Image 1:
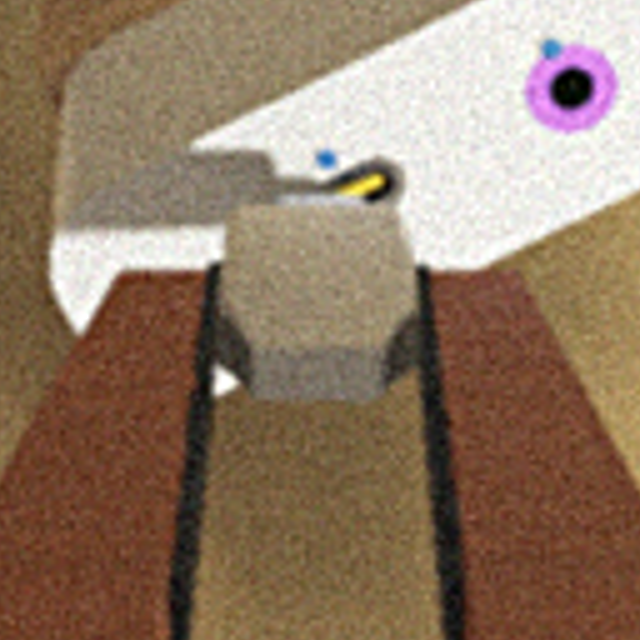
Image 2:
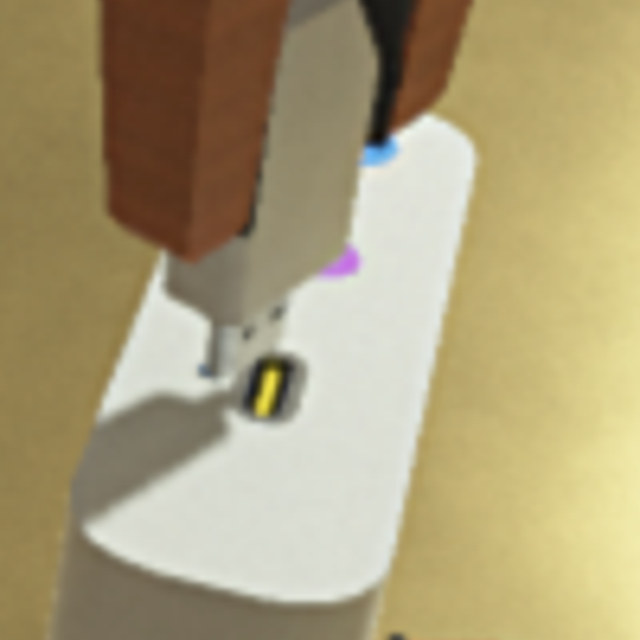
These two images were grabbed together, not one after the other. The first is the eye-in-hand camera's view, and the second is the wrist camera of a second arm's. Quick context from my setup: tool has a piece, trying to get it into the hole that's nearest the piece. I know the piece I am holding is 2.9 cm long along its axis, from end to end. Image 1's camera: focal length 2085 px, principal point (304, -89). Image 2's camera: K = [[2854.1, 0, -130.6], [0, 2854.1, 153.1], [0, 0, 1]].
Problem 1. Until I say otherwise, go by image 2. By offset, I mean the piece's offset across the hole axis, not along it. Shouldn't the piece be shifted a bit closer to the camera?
No
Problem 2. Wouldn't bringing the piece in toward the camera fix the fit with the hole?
No
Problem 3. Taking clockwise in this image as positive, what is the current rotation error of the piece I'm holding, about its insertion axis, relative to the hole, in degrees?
+26.4°
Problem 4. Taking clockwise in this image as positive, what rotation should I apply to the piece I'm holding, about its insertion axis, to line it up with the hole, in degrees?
-26.4°
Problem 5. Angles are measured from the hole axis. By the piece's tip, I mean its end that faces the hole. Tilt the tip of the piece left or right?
Left
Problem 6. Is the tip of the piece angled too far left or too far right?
Too far right
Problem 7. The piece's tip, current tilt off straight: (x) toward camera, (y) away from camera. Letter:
y
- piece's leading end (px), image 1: (318, 207)
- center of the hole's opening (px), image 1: (348, 198)
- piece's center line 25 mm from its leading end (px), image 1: (317, 347)
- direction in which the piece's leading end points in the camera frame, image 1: [0.01, -0.27, 0.96]
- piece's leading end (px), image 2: (243, 353)
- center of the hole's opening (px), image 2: (268, 385)
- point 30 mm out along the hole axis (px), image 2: (341, 17)
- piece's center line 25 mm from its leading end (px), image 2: (286, 54)
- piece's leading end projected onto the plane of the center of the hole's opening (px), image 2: (235, 394)
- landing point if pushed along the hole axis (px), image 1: (314, 190)
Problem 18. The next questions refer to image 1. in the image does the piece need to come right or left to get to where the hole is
right
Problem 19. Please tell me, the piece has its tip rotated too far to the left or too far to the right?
Too far to the right.
